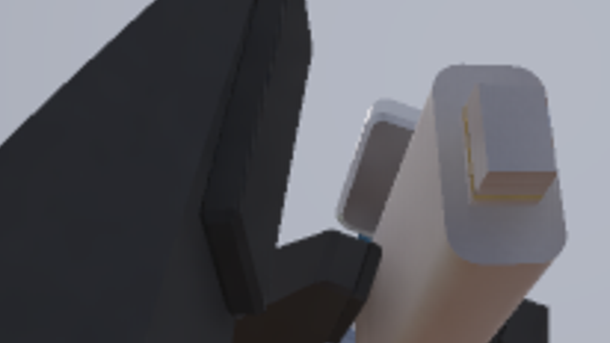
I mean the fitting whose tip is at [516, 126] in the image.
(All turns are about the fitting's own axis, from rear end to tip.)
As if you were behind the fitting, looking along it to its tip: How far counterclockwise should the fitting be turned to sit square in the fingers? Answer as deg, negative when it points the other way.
20.7
